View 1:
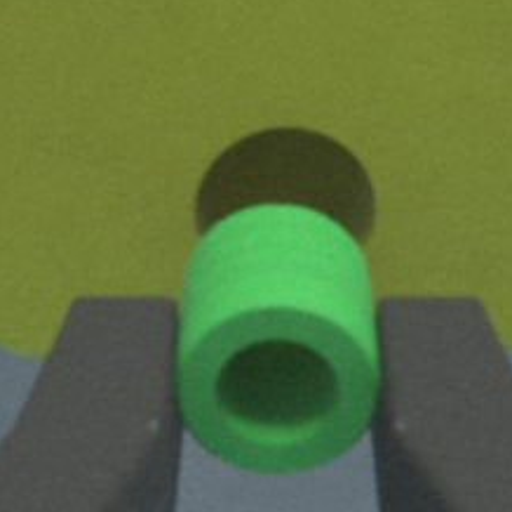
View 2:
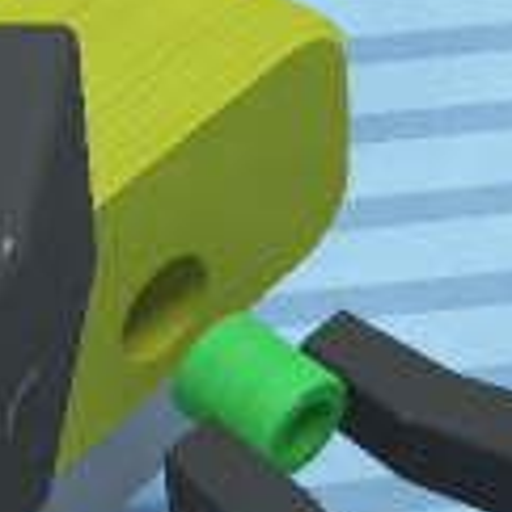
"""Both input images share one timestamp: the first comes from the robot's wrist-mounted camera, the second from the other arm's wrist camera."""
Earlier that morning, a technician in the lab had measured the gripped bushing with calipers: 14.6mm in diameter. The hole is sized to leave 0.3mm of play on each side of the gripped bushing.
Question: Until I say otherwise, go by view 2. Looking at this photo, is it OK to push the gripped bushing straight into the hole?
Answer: Not yet. Swing the gripped bushing's tail end 3° toward the top of the picture, pivoting on its leading end. Shift the gripped bushing 2 mm toward the top of the picture and 1 mm to the near side. Then push it straight in.
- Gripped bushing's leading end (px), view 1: [277, 290]
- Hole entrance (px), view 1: [285, 213]
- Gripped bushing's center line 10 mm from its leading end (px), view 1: [277, 355]
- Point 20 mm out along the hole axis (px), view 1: [301, 334]
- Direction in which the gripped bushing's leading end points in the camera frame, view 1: [0.00, -0.55, 0.83]
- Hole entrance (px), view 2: [164, 308]
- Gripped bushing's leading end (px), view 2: [216, 363]
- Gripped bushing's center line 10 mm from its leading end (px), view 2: [275, 408]
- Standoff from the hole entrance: 9 mm
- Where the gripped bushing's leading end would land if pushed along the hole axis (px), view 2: [159, 325]
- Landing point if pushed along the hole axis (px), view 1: [271, 236]
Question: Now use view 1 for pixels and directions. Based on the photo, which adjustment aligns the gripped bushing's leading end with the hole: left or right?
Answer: Right
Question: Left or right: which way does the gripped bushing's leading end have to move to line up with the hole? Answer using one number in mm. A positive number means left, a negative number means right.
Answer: -1
